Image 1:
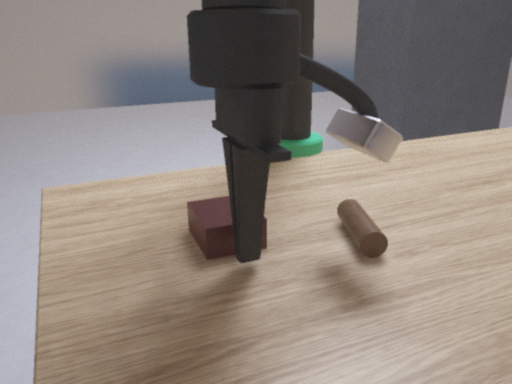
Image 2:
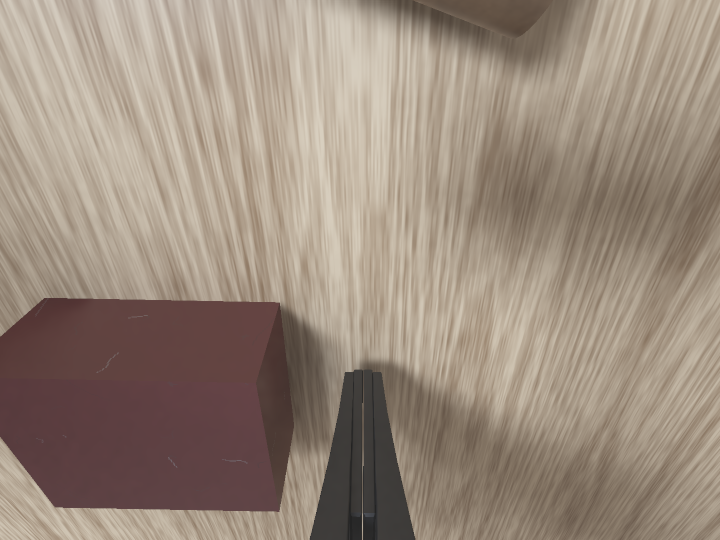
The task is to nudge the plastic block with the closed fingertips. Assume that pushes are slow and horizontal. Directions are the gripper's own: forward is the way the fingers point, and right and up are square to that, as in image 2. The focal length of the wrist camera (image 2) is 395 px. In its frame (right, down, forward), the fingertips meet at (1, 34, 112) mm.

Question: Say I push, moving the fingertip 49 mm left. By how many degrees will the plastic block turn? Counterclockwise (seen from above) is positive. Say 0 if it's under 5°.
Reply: 0
